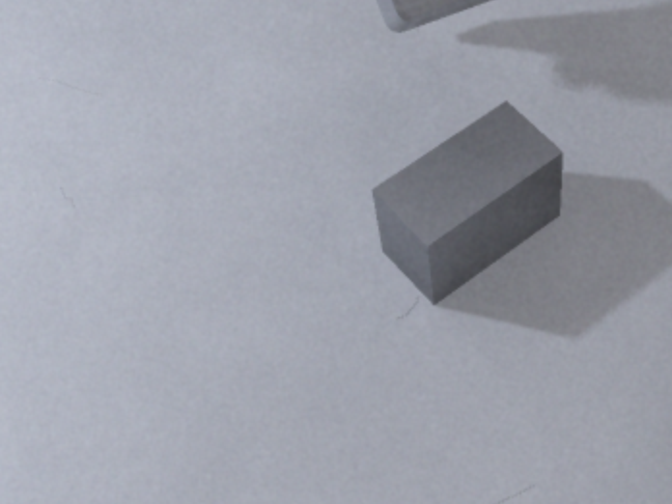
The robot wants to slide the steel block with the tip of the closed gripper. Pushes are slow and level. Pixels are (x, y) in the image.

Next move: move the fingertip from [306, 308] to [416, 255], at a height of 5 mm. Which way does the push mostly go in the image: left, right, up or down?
right

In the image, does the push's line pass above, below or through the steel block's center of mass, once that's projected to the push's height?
Through it

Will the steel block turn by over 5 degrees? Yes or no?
No
